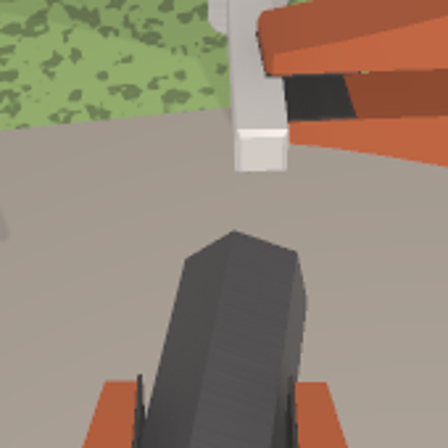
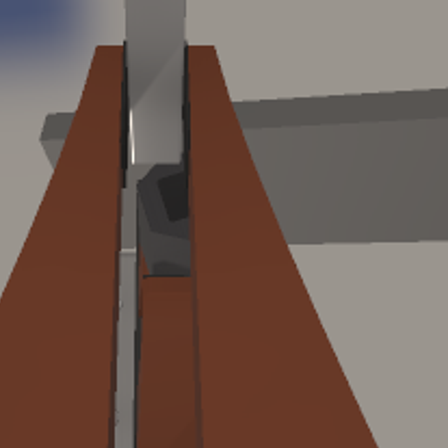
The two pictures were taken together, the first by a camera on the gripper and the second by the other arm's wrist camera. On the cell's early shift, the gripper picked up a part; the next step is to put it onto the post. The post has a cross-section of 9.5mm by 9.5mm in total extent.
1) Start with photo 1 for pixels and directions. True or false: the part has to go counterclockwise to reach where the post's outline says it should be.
True.

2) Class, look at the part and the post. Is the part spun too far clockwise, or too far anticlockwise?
clockwise

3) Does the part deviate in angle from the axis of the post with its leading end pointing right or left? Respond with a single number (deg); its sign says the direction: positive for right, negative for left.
+10

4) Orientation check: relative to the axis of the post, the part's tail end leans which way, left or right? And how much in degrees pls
Left, 10 deg

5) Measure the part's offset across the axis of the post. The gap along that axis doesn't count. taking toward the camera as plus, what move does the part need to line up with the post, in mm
+6.0 mm

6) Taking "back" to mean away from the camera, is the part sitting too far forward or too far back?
too far back

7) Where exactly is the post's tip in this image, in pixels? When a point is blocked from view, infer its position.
[261, 154]

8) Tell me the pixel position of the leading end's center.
[247, 278]

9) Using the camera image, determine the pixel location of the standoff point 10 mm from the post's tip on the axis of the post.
[264, 188]

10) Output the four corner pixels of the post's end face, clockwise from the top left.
[240, 136], [284, 135], [282, 171], [239, 172]

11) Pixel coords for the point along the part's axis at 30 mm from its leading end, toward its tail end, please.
[221, 418]

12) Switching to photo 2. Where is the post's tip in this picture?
[155, 145]

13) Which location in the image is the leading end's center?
[184, 194]

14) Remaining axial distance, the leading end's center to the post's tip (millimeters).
25.8 mm

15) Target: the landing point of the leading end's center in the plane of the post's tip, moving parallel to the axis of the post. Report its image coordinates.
[187, 129]

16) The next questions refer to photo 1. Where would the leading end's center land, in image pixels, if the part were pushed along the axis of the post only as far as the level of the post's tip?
[241, 182]

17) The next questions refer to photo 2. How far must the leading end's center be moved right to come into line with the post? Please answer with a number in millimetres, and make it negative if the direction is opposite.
-6.2
